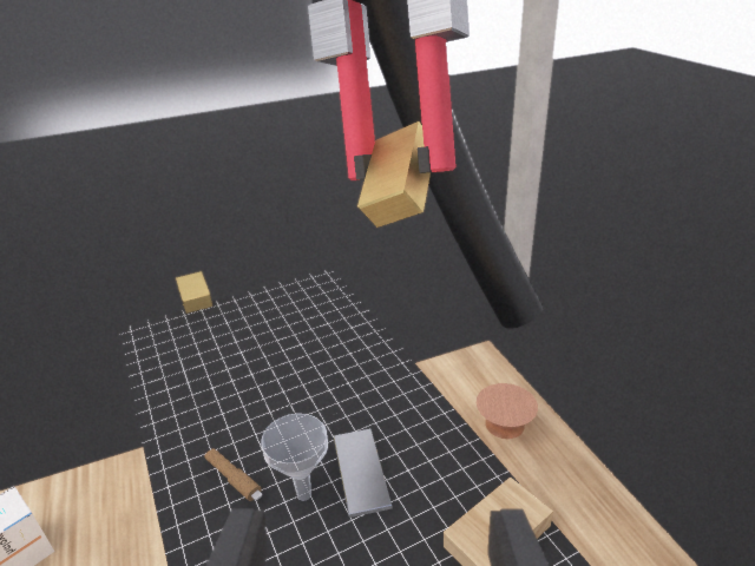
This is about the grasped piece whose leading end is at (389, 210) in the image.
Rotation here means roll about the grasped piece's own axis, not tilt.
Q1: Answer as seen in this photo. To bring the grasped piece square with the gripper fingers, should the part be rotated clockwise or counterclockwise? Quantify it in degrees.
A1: 11° clockwise
